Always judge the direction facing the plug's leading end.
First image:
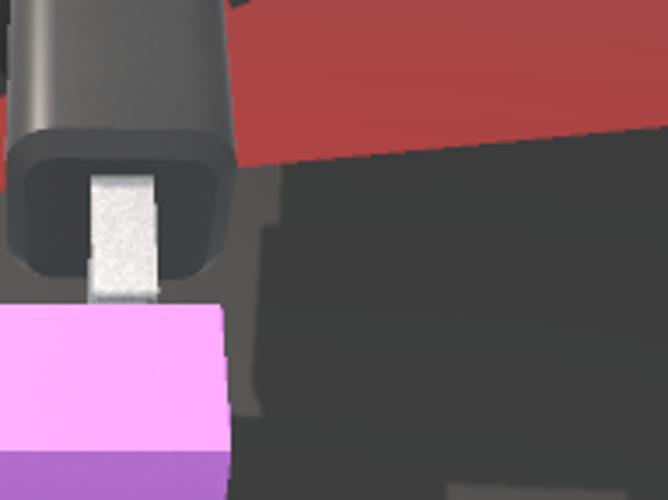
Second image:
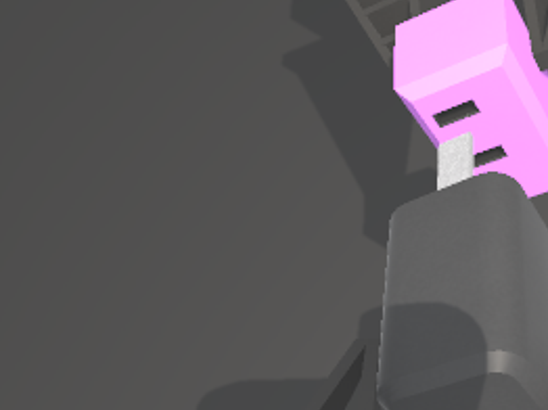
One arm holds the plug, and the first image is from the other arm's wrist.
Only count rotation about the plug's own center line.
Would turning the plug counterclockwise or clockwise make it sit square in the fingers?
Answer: counterclockwise
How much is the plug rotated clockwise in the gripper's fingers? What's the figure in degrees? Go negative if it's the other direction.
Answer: 27
